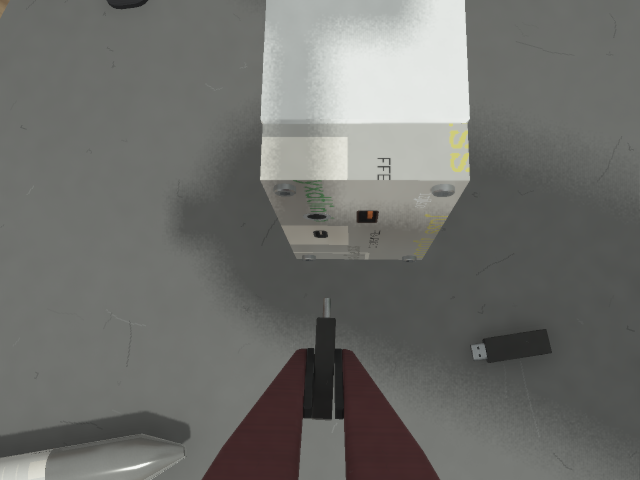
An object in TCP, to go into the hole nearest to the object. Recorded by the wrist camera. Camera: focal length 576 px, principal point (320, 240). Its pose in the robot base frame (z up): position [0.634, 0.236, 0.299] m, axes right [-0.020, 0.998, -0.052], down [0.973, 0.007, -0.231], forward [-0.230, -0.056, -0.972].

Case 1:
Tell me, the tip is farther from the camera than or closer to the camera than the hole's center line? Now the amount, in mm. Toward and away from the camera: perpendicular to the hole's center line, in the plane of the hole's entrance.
2.8 mm farther
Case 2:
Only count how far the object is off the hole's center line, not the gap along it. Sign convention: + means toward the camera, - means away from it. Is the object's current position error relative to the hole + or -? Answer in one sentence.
The error is -.
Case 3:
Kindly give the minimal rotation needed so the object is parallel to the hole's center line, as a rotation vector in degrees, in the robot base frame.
[0, 6, 1]
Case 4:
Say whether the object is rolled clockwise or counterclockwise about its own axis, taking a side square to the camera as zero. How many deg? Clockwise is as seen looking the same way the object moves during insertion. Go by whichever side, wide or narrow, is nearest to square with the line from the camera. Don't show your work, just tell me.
0°
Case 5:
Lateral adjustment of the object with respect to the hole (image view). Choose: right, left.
Left
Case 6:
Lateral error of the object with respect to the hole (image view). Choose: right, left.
Right
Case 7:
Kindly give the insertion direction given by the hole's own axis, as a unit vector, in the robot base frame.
[-1.00, 0.00, 0.00]
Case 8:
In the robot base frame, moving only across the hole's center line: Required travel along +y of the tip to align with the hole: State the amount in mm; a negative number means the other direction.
-2.5
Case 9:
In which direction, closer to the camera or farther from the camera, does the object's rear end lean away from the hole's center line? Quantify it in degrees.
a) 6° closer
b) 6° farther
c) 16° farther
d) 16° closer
a
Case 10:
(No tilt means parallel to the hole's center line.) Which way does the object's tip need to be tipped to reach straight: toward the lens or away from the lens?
Toward the lens, by 6°.
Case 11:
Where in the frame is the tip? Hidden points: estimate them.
(327, 300)
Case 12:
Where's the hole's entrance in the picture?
(320, 234)
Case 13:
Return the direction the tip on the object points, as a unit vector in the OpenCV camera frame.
[0.05, -0.94, 0.33]
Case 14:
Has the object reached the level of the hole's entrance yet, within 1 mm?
no
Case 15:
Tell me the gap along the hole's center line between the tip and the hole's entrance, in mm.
21.8
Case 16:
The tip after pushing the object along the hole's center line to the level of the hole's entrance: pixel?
(328, 236)
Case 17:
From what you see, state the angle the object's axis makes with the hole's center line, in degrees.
6
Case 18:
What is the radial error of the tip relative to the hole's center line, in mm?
3.8
